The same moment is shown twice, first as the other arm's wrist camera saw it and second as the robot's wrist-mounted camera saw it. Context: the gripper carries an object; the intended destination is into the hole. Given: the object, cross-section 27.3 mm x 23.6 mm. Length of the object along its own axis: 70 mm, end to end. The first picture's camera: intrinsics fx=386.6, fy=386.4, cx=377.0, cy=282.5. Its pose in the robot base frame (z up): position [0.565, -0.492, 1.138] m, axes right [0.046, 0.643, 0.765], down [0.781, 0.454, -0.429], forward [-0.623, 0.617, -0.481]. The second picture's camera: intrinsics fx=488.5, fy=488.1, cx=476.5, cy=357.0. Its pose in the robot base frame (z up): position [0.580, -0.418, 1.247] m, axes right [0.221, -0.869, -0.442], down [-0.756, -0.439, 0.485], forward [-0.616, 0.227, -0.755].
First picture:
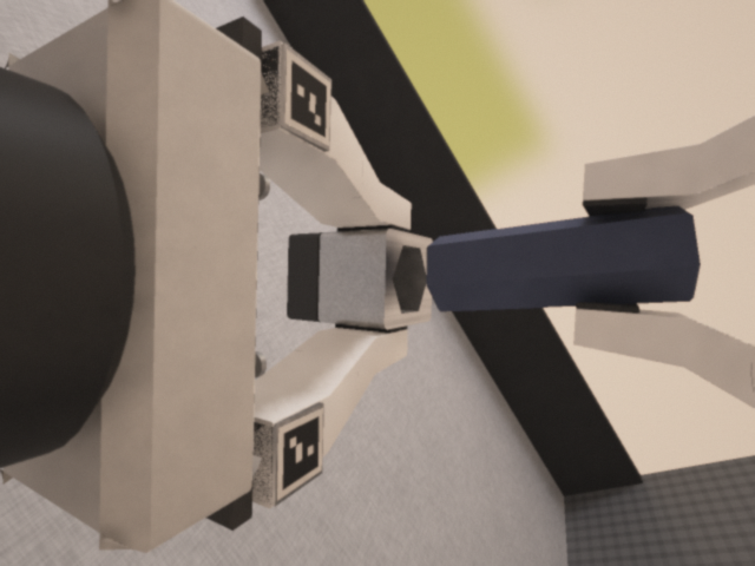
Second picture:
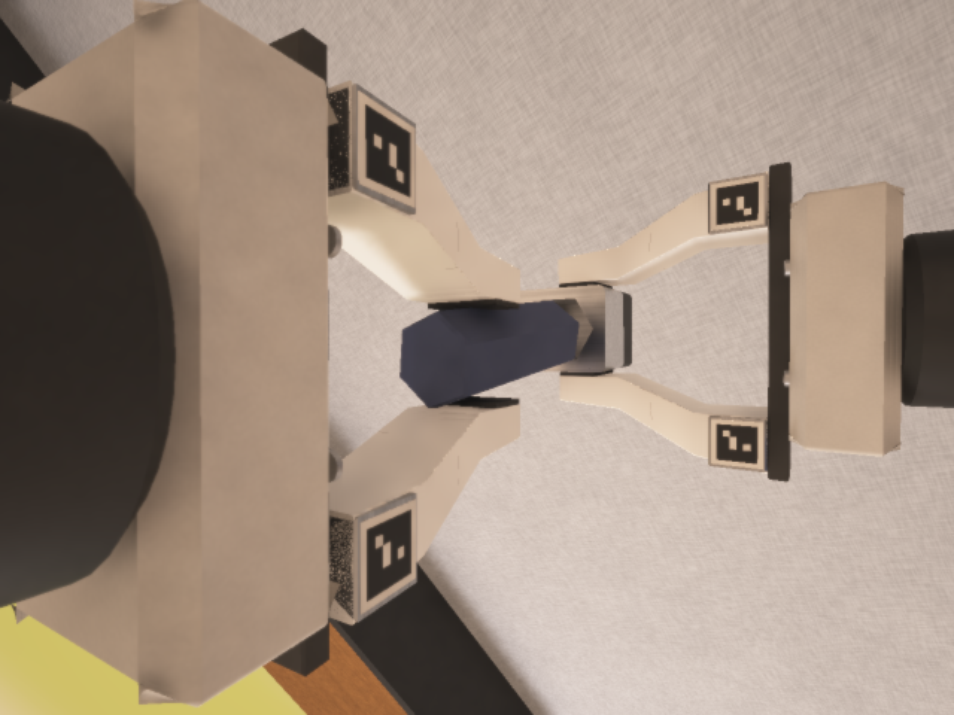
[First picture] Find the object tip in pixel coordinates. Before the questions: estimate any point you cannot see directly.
(437, 273)

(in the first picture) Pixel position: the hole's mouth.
(411, 279)

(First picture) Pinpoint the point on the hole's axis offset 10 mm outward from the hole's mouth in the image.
(436, 280)

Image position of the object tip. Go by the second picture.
(549, 335)

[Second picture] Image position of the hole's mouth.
(558, 329)

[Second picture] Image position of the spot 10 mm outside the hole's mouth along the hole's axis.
(549, 329)

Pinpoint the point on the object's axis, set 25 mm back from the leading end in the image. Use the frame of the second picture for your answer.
(516, 343)

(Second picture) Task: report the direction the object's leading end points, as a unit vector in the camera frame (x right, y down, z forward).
[0.56, -0.14, 0.82]

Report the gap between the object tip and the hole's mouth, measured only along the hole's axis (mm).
10.4

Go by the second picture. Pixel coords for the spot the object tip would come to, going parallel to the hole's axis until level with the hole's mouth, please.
(558, 335)

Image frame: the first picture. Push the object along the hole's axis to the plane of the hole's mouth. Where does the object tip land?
(411, 273)

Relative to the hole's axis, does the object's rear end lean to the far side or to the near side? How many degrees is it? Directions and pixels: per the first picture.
4 degrees to the far side

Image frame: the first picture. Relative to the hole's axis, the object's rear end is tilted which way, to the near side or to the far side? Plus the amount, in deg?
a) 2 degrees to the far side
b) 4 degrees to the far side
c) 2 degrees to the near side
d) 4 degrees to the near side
b

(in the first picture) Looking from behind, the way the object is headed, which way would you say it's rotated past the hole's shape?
Counterclockwise.

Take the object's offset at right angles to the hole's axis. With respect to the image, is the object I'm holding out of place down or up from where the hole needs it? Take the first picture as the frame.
up

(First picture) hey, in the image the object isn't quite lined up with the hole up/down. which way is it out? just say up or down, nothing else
up

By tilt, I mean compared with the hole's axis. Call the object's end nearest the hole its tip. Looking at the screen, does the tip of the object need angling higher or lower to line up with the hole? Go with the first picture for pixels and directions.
Higher

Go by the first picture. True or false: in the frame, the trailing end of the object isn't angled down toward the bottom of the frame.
True
